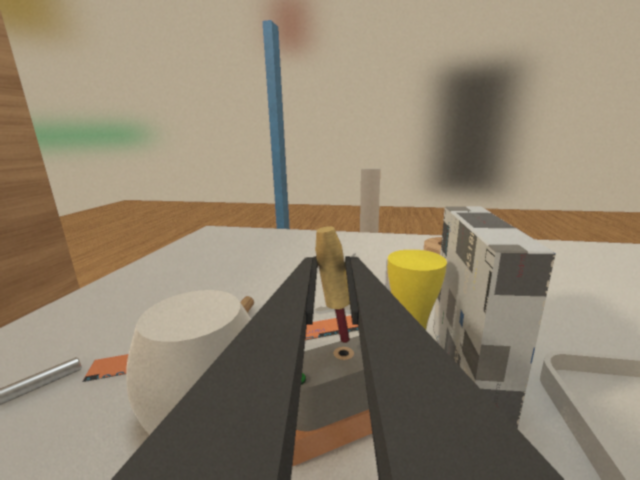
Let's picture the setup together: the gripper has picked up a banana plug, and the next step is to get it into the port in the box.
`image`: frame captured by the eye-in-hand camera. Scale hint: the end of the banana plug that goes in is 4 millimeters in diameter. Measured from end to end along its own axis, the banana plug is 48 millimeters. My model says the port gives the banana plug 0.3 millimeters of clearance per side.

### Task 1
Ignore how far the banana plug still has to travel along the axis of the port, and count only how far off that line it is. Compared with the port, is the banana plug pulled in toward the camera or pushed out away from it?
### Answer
Pushed out

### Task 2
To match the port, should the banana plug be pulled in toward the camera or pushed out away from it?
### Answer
Pulled in

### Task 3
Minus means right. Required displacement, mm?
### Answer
0.7 mm

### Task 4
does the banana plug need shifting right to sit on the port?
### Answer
no

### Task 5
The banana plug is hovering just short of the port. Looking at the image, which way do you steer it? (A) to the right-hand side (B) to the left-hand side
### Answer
B

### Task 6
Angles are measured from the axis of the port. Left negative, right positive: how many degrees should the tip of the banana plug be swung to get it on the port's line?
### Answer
-9°

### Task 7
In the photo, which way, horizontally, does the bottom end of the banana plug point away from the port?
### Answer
Right
